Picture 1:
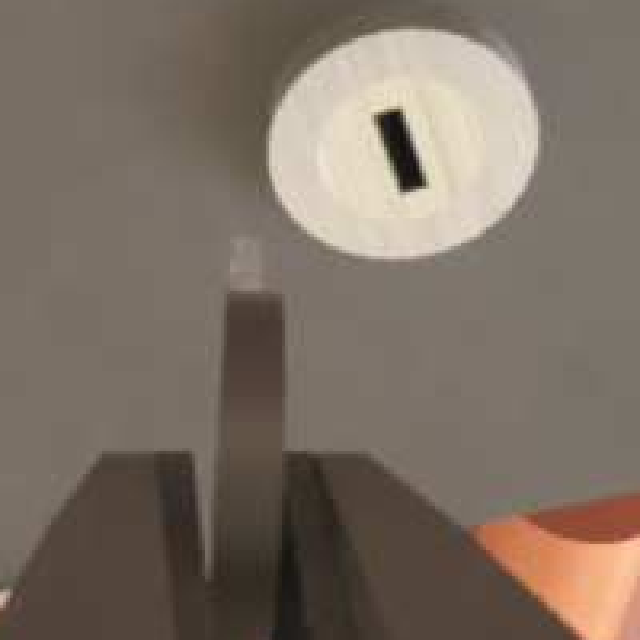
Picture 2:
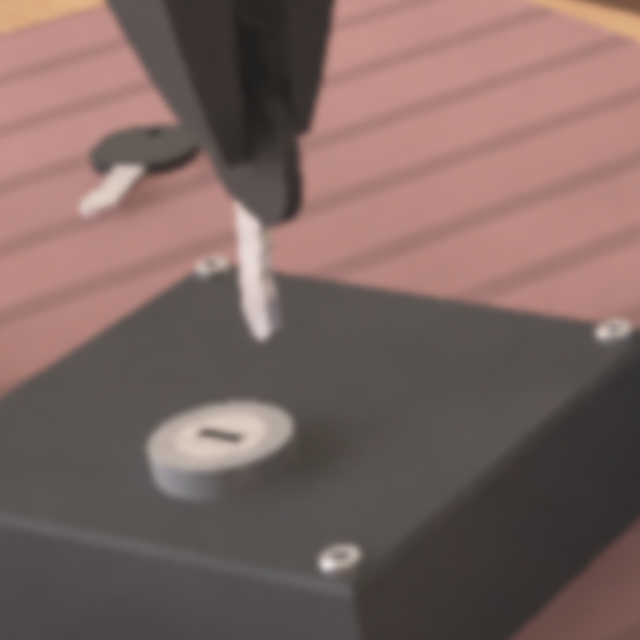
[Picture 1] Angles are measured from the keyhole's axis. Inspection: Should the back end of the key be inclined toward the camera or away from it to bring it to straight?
The back end should be inclined 12° away from the camera.
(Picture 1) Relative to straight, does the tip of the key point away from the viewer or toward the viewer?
away
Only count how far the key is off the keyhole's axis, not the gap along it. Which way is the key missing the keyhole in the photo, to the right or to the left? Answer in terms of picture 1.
It's missing it to the left.
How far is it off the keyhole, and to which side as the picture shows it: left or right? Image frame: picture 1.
13.2 mm to the left
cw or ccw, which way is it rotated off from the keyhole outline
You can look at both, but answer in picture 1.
cw
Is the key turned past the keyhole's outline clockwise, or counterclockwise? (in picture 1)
clockwise
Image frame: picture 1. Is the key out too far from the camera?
Yes
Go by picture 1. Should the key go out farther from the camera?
No
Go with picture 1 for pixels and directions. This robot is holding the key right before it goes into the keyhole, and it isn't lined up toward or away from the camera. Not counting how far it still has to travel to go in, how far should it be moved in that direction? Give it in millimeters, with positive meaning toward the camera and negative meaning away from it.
+2.5 mm
